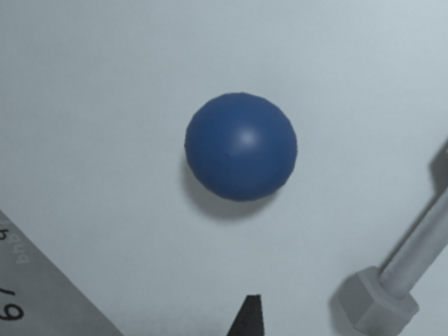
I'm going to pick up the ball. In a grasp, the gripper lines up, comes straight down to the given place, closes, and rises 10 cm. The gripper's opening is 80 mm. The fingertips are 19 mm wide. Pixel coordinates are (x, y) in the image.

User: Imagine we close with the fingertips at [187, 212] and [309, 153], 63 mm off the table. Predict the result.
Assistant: It slips out of the fingers as they lift.
